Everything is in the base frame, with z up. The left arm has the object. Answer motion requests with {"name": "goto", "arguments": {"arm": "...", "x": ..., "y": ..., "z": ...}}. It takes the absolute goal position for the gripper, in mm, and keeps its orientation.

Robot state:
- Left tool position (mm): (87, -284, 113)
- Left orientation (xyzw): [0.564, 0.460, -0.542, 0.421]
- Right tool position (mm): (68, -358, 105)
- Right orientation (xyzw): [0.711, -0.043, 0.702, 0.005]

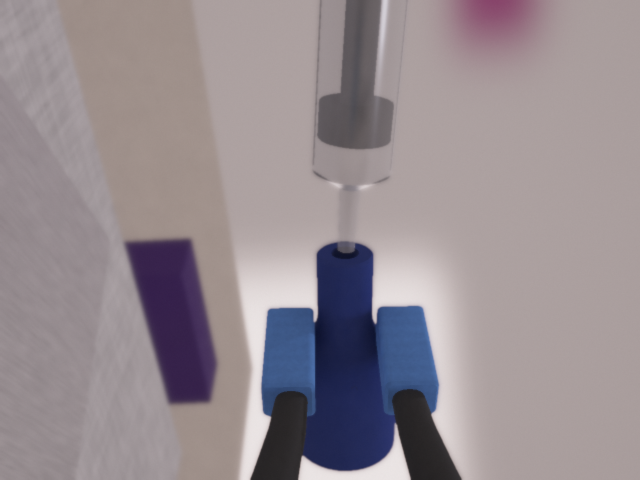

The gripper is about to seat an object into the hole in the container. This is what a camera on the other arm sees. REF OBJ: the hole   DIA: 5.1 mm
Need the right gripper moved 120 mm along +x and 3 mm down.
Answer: {"name": "goto", "arguments": {"arm": "right", "x": 188, "y": -358, "z": 102}}
